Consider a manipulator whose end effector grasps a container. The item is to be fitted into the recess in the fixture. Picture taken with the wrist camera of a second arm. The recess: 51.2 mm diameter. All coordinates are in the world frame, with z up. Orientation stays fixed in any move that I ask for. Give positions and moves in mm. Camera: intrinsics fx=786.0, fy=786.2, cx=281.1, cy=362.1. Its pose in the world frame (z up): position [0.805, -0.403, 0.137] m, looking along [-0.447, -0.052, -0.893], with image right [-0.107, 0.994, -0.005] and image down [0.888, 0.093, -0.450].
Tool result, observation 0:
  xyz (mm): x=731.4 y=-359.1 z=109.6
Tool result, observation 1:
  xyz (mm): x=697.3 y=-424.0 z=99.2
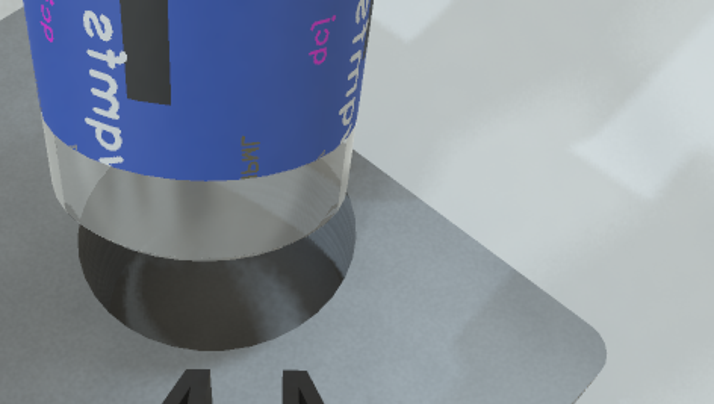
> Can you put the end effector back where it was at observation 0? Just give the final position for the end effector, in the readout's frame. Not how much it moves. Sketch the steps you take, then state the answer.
Now at x=697.3 y=-424.0 z=99.2
Move by x=34.1 y=64.9 z=10.4
x: 697.3 + 34.1 = 731.4
y: -424.0 + 64.9 = -359.1
z: 99.2 + 10.4 = 109.6
Answer: x=731.4 y=-359.1 z=109.6

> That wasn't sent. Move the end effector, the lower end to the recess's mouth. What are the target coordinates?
x=696.3 y=-422.8 z=84.9
